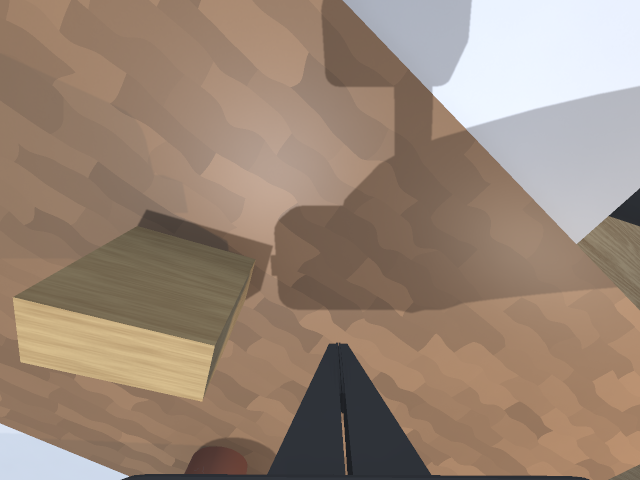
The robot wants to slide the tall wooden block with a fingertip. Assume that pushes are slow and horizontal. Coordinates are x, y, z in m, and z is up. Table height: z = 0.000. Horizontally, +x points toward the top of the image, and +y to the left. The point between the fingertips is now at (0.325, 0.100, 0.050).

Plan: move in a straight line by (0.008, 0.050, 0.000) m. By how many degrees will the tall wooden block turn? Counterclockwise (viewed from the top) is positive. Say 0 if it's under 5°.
0
